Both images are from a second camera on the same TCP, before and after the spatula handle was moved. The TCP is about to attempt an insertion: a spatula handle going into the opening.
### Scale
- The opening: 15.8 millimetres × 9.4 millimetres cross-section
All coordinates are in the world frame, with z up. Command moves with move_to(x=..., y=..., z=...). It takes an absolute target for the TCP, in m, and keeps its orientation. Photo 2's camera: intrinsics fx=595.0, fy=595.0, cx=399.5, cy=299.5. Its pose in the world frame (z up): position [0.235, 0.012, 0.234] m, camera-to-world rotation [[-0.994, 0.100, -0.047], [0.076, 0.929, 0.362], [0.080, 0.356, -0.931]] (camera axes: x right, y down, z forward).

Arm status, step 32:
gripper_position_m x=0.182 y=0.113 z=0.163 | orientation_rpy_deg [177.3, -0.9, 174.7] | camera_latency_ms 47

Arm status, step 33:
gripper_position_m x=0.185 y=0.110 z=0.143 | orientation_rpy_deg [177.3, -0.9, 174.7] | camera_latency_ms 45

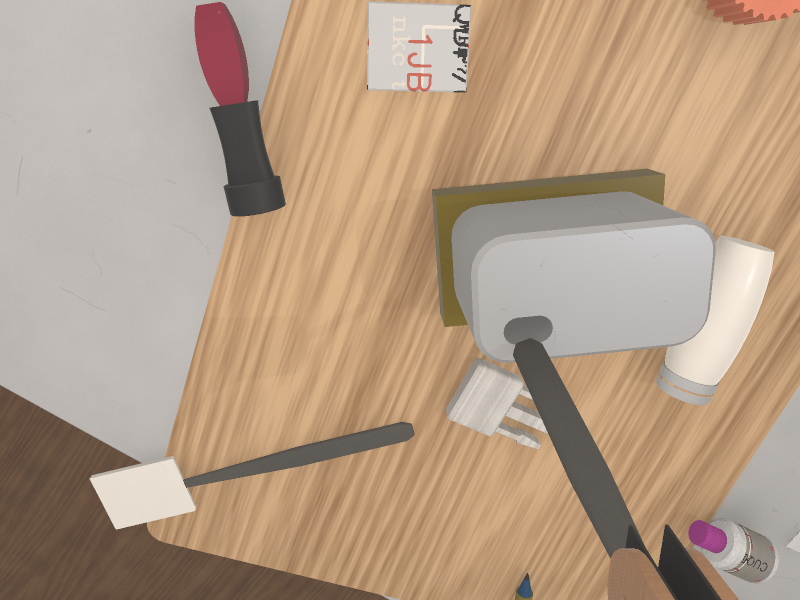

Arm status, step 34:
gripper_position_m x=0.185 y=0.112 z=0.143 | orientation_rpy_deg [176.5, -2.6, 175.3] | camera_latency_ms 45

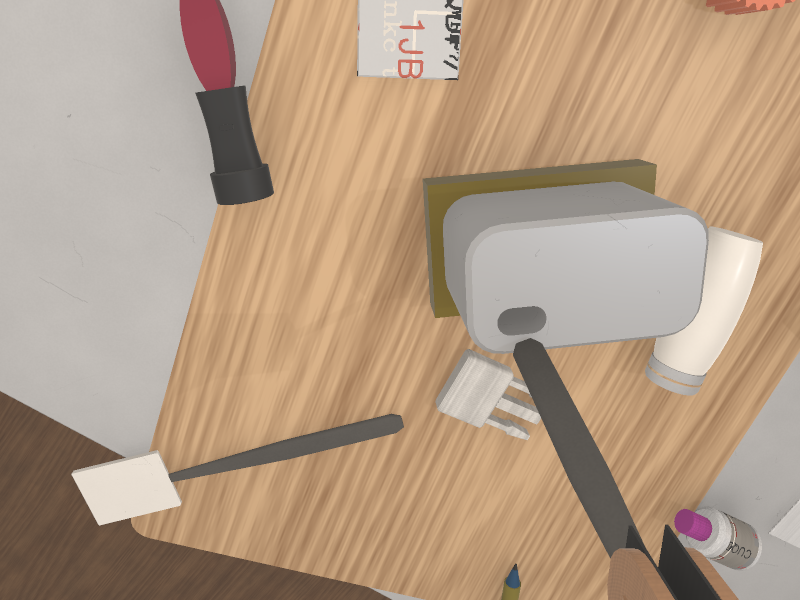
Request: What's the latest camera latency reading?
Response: 45 ms
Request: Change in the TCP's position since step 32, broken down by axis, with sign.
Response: x=0.003 y=-0.001 z=-0.020
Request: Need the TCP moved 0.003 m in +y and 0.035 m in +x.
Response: move_to(x=0.220, y=0.115, z=0.143)
